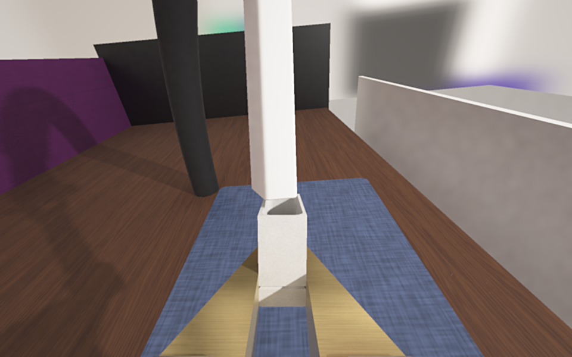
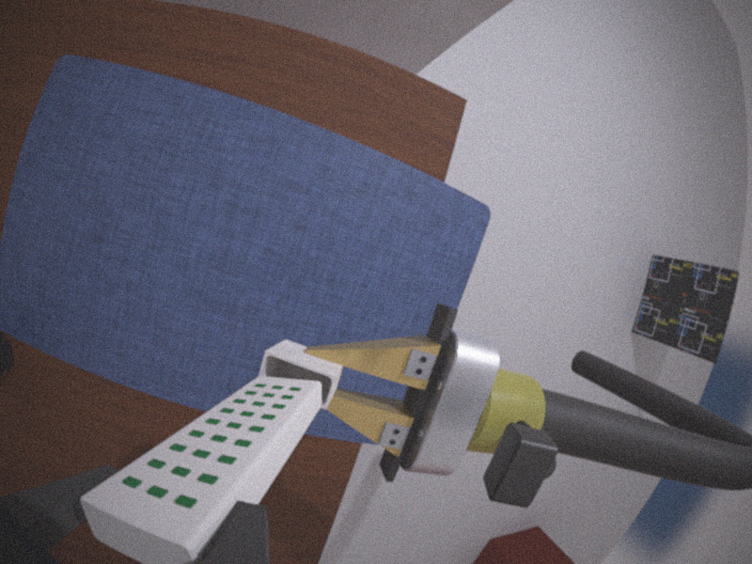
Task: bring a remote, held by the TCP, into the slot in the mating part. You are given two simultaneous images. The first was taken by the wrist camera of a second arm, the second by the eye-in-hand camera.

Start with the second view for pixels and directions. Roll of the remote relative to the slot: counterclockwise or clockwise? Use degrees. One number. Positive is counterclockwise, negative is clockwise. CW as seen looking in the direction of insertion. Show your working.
Across its tip, its midline runs from [258, 388] to [320, 394]
Matched to the slot, that would run from [259, 379] to [319, 403]
So it's rolled about 17° counterclockwise
Answer: 17
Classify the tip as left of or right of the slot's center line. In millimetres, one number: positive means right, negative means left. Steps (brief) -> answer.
Tip at [288, 391], slot at [295, 380]
Gap along the axis ≈ 5.1 mm
Pushed straight in, it lands at [291, 388]
Its miss has a component of 4.5 px left
Scale that way ≈ 1.73 px/mm
Offset = 4.5 / 1.73 = 2.6 mm
Answer: -2.6
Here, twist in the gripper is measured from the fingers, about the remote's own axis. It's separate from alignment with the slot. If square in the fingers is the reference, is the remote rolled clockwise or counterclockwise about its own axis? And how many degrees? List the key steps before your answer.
Across its tip, its midline runs from [258, 388] to [320, 394]
Square in the fingers, that would run from [258, 388] to [320, 394]
So it's rolled about 0°
Answer: 0 degrees
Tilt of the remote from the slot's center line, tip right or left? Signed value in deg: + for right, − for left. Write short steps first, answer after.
Tip at [288, 391]
50 mm back along its center line: [252, 428]
If it were straight, that would be at [257, 427]
The difference has a component of 5.3 px left
At about 2.25 px/mm, that's 5.3 / 2.25 = 2.4 mm
Its tail end leans asin(2.4 / 50) = 3° that way, so its tip points right
Answer: 3
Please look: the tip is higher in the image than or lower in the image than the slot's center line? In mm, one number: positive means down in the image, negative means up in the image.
5.0
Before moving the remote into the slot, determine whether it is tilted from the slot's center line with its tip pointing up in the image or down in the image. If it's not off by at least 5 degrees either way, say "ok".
ok
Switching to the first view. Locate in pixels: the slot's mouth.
[282, 202]
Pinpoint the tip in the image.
[271, 192]
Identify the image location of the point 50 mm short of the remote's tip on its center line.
[267, 92]
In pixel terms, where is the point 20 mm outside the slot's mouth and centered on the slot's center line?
[282, 163]
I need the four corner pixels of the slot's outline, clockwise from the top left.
[267, 194], [297, 194], [303, 214], [261, 214]
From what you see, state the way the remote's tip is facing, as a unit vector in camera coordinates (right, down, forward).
[0.03, 1.00, 0.08]
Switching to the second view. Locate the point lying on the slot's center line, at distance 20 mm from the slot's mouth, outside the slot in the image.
[285, 391]
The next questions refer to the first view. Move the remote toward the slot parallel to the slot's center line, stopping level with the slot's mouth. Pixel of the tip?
[271, 202]
